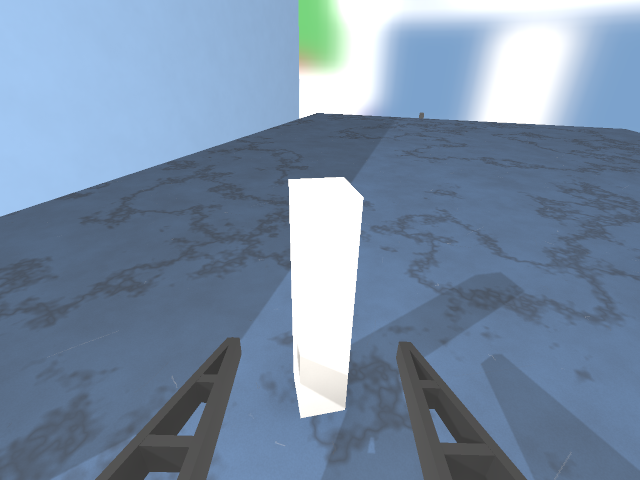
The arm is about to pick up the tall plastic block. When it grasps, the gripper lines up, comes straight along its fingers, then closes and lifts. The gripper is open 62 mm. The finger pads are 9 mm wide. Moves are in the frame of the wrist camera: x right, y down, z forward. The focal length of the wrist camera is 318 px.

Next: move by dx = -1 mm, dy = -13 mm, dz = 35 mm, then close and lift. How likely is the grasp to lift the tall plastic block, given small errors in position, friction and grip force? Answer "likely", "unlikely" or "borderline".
likely

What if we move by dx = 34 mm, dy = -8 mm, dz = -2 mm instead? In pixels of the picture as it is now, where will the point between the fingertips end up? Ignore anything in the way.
(407, 330)

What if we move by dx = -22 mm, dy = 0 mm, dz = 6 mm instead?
(265, 342)

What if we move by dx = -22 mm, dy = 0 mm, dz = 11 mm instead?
(267, 338)

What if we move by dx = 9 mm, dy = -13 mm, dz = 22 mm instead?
(338, 303)
